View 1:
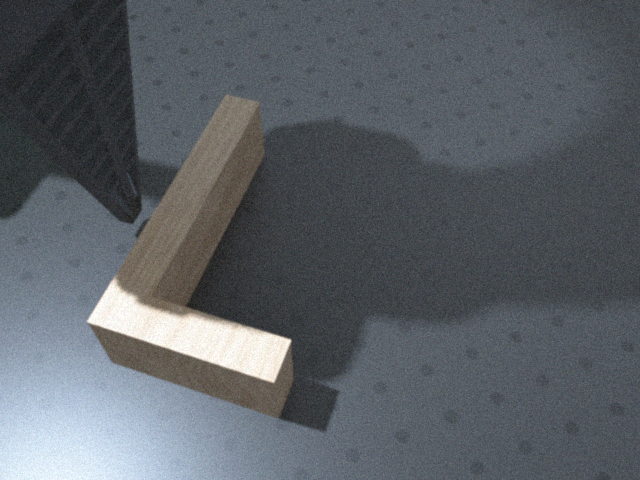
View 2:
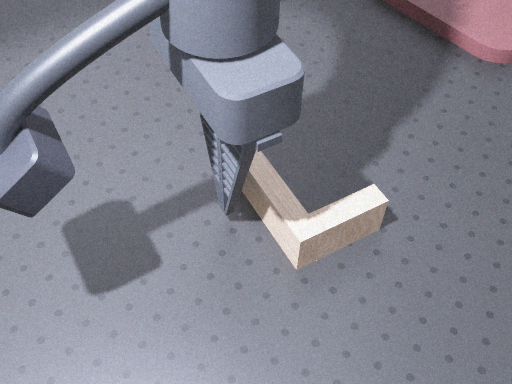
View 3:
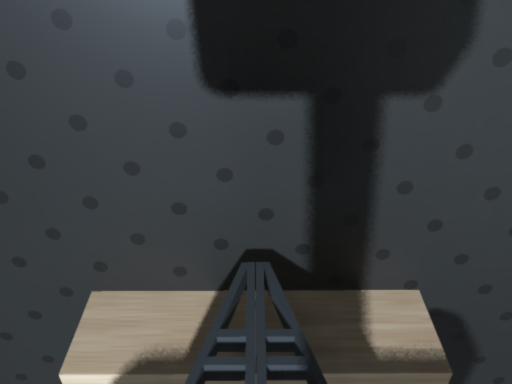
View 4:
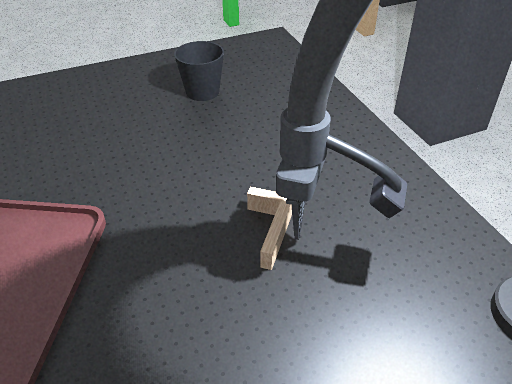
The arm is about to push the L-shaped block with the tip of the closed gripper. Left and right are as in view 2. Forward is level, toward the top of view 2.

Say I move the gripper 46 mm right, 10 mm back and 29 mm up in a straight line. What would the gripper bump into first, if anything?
The L-shaped block
